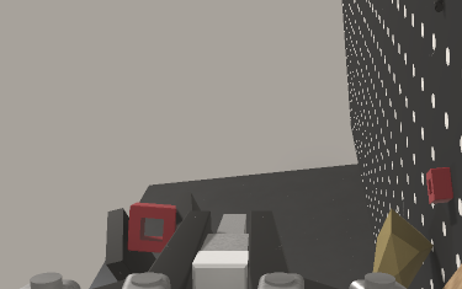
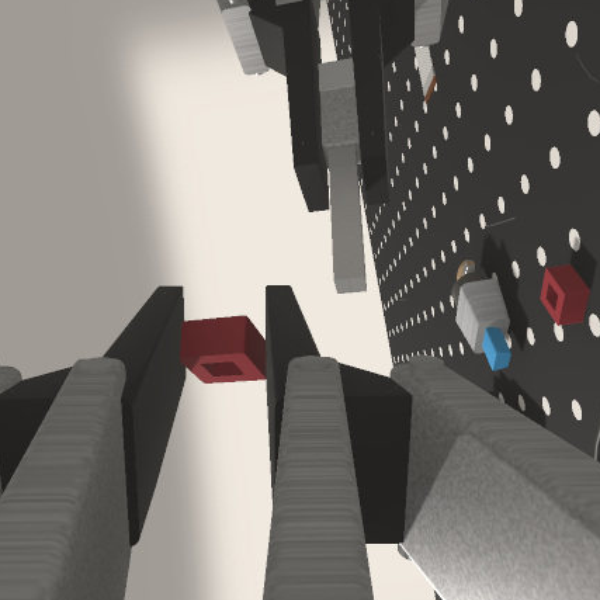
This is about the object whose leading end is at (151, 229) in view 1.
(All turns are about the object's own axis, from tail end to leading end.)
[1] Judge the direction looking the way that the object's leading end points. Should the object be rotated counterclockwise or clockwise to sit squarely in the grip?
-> clockwise

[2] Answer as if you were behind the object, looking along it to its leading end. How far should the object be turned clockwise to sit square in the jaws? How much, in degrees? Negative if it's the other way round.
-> 18.8

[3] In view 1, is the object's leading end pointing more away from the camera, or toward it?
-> toward

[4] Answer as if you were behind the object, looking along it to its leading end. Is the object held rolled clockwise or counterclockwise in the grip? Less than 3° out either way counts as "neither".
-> counterclockwise

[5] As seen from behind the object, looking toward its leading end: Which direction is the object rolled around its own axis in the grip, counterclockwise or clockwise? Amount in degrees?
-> counterclockwise, 18.8°
